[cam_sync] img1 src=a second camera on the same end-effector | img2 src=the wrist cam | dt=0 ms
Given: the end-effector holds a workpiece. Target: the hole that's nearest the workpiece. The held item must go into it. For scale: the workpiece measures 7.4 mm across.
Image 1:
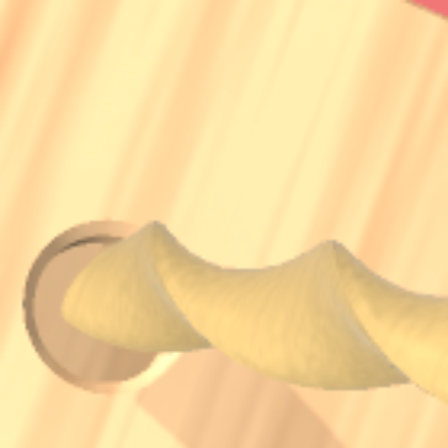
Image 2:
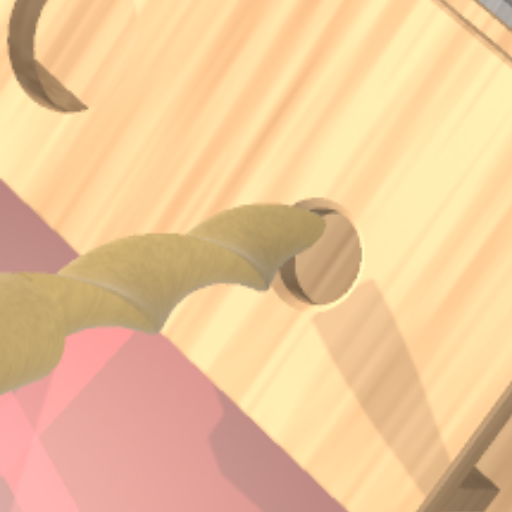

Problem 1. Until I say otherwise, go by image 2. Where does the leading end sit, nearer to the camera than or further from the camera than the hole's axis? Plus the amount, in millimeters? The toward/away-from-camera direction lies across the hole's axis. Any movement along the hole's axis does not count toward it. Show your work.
Image 2: leading end at (290, 236), hole at (314, 255)
Image 1: leading end at (109, 279), hole at (108, 307)
Let g be the gap along the axis, d the offset away from image 2's camera, and s the offset downward in image 2
s ≈ -1.1 mm
In image 2 it looks 2.3 mm out along the axis: 0.58 g + 0.81 d = 2.3
In image 1 it looks 1.0 mm out along the axis: 0.26 g - 0.81 d - 0.53 s = 1.0
Solving: g = 3.2 mm, d = 0.5 mm
So: Further, 0.5 mm
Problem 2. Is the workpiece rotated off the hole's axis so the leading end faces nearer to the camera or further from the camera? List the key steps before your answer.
Leading end at (290, 236)
30 mm back along its center line: (115, 294)
If it were straight, that would be at (38, 170)
The difference has a component of 82.1 px nearer to the camera
At about 11.33 px/mm, that's 82.1 / 11.33 = 7.2 mm
Its back end leans asin(7.2 / 30) = 14° that way, so its leading end points further from the camera
So: Further
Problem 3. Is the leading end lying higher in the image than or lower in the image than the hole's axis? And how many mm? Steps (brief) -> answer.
Leading end at (290, 236), hole at (314, 255)
Gap along the axis ≈ 3.2 mm
Pushed straight in, it lands at (311, 242)
Its miss has a component of 12.3 px toward the top of the picture
Scale that way ≈ 11.05 px/mm
Offset = 12.3 / 11.05 = 1.1 mm
So: Higher, 1.1 mm
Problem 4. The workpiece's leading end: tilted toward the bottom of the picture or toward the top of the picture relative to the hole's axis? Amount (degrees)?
Up, 14°
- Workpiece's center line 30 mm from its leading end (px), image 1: (398, 326)
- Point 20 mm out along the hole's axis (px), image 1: (191, 245)
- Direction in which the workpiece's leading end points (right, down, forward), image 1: [-0.42, -0.22, 0.88]
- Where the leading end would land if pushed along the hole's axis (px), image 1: (98, 288)
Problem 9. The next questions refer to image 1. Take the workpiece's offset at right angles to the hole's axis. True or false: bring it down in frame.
True
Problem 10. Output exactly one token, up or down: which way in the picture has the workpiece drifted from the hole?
up
